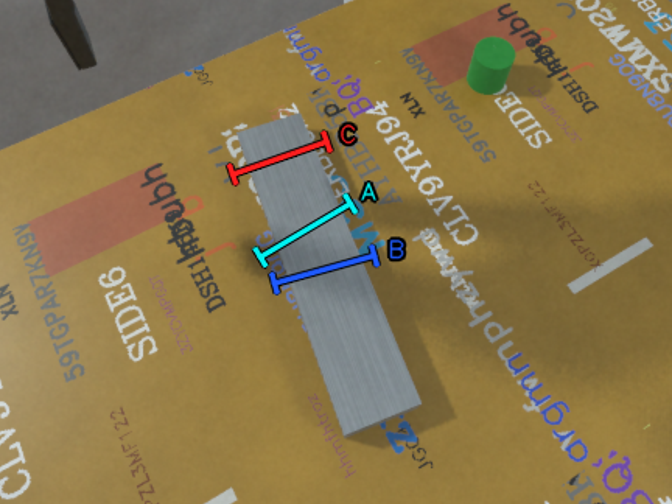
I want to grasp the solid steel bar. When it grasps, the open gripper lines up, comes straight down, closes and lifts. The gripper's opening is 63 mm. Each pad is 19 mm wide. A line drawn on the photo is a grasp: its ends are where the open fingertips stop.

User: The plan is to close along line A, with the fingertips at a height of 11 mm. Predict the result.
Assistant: It swings in the fingers, since they grip too far from its center of mass.
